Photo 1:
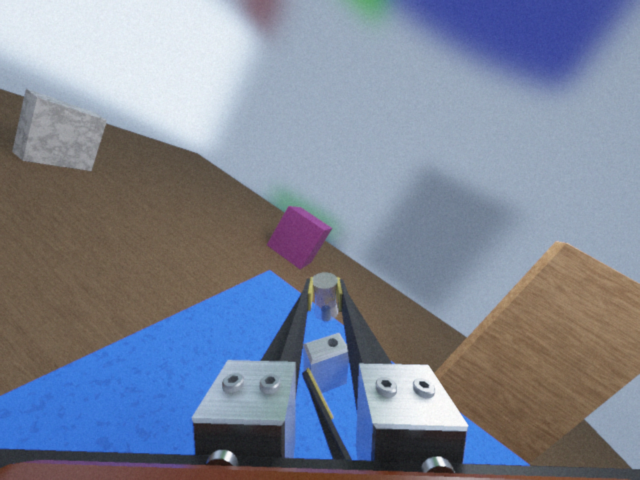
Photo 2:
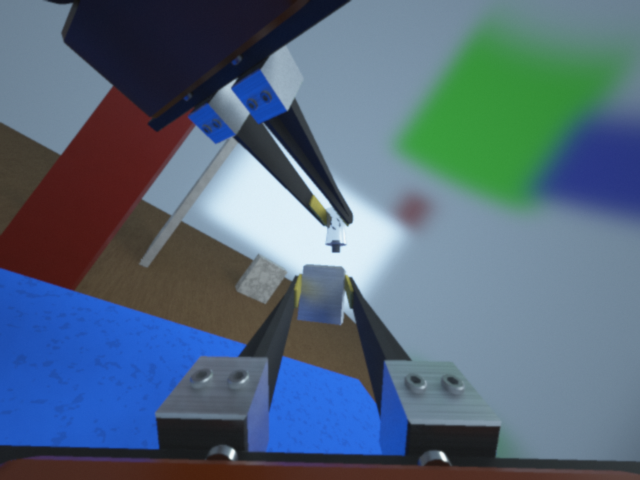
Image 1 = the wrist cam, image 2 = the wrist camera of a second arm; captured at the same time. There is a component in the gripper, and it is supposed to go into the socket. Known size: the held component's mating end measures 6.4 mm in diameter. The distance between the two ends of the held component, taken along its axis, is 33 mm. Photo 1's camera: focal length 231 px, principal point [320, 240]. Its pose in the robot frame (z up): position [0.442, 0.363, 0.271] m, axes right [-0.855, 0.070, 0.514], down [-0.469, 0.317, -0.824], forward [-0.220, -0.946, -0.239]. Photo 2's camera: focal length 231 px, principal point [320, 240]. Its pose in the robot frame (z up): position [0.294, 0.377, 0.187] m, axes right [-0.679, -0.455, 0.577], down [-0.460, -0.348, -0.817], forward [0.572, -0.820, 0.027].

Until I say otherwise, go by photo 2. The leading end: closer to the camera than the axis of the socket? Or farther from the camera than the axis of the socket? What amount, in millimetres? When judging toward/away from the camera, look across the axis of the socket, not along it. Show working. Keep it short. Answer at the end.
Photo 2: leading end at [335, 252], socket at [333, 266]
Photo 1: leading end at [326, 318], socket at [332, 342]
Let g be the gap along the axis, d the offset away from photo 2's camera, and s the offset to the right in photo 2
s ≈ 1.1 mm
In photo 2 it looks 10.4 mm out along the axis: 0.99 g - 0.11 d = 10.4
In photo 1 it looks 14.9 mm out along the axis: 0.65 g + 0.63 d + 0.43 s = 14.9
Solving: g = 11.7 mm, d = 10.8 mm
=> 10.8 mm farther
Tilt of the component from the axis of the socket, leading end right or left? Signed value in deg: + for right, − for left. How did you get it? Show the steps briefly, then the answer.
Leading end at [335, 252]
20 mm back along its center line: [336, 226]
If it were straight, that would be at [337, 226]
The difference has a component of 1.7 px left
At about 1.34 px/mm, that's 1.7 / 1.34 = 1.3 mm
Its tail end leans asin(1.3 / 20) = 4° that way, so its leading end points right
=> +4
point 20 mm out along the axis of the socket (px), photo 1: [333, 320]
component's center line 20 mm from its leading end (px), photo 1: [325, 295]
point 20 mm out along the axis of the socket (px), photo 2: [335, 237]
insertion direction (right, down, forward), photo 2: [-0.09, 0.97, -0.21]
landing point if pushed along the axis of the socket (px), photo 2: [334, 268]
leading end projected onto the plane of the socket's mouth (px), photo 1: [325, 330]
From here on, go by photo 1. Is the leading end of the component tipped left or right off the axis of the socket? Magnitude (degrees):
3° right
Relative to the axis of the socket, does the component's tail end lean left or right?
left
